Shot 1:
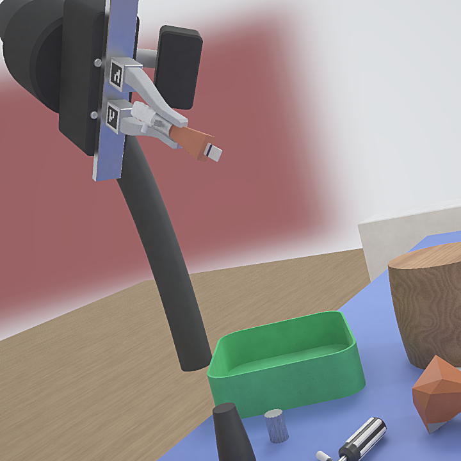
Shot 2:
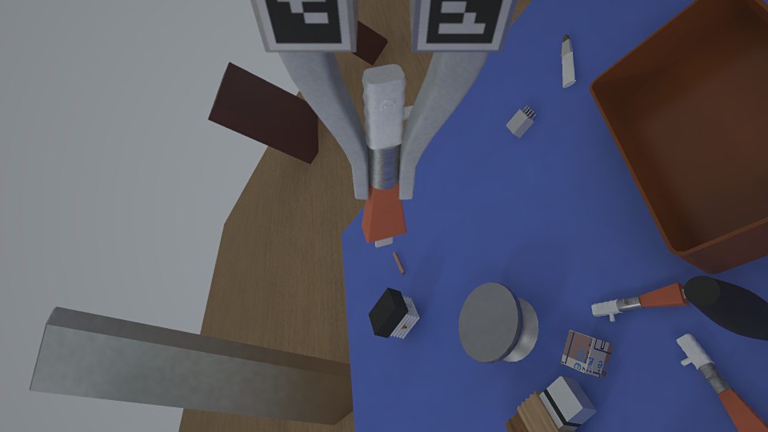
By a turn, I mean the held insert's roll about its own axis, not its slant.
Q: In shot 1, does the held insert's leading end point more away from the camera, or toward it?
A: Toward
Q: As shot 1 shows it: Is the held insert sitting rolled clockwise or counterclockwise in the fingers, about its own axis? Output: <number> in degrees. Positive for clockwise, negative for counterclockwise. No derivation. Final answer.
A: 17
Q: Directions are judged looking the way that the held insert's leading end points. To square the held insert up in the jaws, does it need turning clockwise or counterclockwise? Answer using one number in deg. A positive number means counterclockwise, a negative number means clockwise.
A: -17
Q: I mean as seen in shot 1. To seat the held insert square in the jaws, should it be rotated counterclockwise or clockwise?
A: Counterclockwise
